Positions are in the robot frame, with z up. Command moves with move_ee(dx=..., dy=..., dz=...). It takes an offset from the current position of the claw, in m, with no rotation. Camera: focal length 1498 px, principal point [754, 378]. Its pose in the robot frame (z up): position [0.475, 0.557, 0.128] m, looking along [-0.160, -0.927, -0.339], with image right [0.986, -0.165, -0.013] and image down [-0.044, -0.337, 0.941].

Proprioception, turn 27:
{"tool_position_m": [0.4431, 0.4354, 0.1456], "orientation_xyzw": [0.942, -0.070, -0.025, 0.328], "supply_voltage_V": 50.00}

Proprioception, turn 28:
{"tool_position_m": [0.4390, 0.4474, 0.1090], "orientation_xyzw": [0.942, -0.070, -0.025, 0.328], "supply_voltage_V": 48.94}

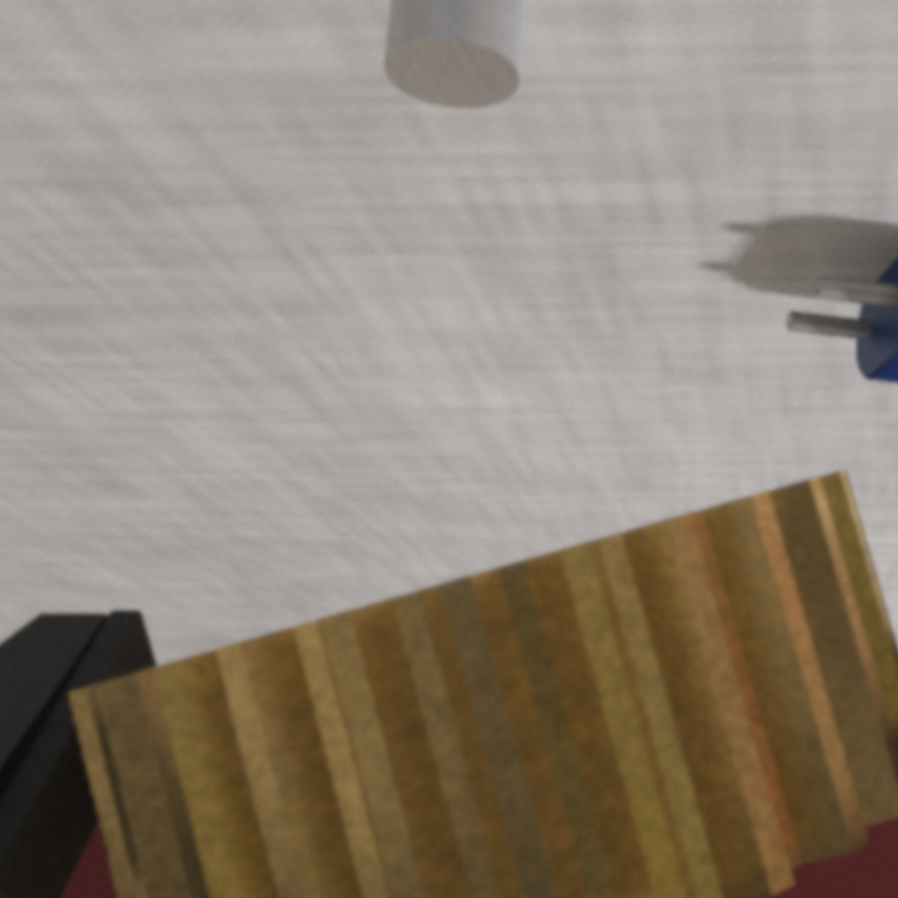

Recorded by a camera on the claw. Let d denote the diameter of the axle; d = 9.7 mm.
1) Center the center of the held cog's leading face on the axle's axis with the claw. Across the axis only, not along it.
move_ee(dx=0.0002, dy=0.0139, dz=0.0000)
